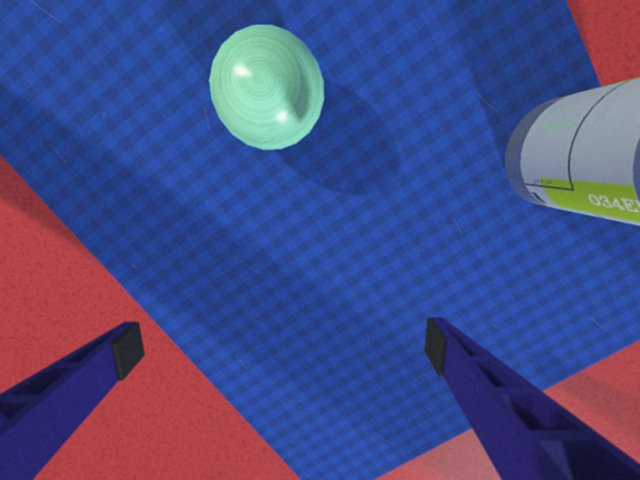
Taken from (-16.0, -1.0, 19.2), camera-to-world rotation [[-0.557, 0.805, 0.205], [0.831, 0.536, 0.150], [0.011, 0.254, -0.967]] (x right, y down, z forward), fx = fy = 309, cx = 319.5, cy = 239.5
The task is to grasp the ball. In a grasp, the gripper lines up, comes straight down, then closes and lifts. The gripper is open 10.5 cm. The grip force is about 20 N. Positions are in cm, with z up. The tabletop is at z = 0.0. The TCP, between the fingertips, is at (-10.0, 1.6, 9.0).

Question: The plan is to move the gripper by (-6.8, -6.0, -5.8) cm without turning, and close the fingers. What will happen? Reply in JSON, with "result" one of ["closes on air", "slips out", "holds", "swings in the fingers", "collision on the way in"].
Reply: {"result": "holds"}

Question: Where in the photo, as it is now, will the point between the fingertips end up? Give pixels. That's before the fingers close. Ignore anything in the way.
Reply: (266, 102)
